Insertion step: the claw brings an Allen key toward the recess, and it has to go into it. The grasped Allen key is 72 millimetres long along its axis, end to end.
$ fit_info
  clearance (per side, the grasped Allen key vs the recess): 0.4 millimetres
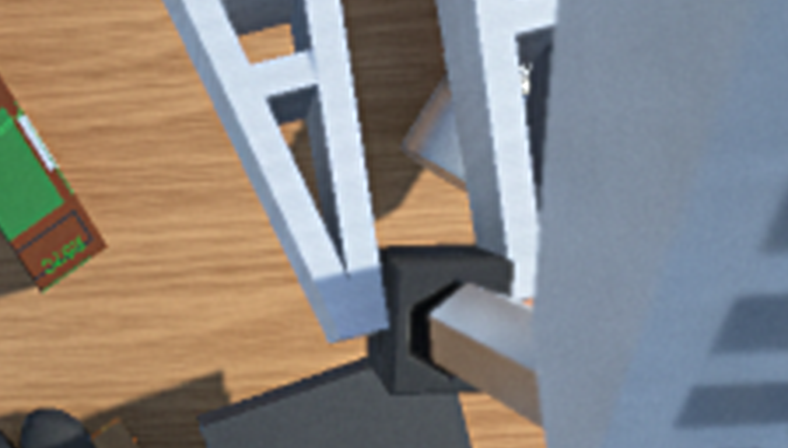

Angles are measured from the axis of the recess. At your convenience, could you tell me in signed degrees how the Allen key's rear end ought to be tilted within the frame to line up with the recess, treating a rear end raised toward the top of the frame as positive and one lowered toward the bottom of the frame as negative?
+2°
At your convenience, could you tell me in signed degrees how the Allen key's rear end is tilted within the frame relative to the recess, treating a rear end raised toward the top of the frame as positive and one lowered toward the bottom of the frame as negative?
-2°
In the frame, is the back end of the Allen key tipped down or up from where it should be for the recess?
down
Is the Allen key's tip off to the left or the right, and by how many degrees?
The left, 9°
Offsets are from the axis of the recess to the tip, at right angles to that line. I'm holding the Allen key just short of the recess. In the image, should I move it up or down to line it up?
down
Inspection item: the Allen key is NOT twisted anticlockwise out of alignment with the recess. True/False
False
